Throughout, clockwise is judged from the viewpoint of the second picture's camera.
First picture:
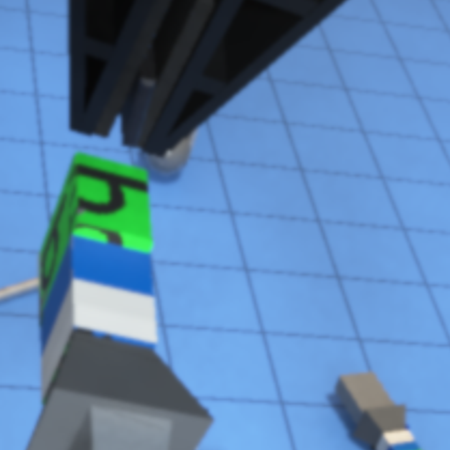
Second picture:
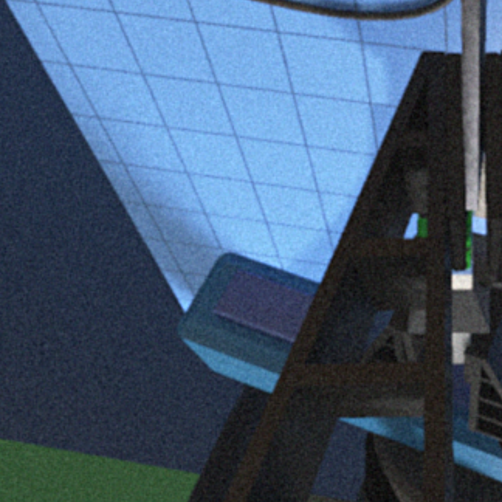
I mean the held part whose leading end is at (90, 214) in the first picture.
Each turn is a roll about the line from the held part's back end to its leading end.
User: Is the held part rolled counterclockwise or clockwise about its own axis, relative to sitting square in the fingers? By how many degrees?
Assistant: counterclockwise, 19.6°

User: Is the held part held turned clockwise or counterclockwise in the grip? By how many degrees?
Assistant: counterclockwise, 19.6°

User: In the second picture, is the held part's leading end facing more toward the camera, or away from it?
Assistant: toward
